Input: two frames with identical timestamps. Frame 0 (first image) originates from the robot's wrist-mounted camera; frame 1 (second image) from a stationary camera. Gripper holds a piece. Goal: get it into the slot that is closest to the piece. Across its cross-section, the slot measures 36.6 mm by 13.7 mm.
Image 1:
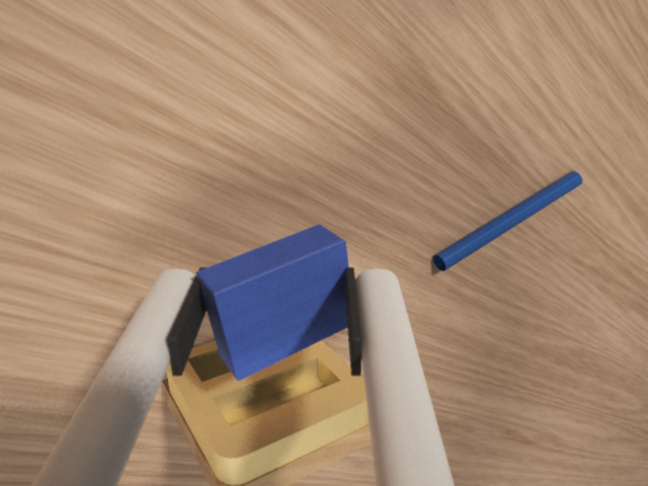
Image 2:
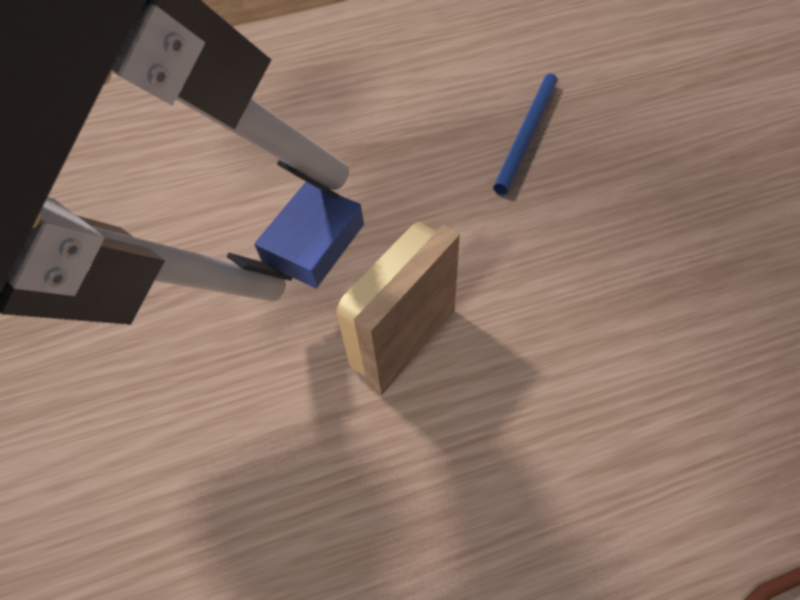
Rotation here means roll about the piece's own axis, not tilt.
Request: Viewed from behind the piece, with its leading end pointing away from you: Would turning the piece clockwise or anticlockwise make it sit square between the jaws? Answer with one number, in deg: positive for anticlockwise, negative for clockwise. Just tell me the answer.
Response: -31.0

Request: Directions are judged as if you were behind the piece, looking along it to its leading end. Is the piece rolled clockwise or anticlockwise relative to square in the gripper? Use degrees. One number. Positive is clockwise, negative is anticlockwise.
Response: -31.0

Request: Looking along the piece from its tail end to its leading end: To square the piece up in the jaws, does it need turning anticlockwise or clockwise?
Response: clockwise

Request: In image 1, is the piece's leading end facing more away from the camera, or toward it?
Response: away
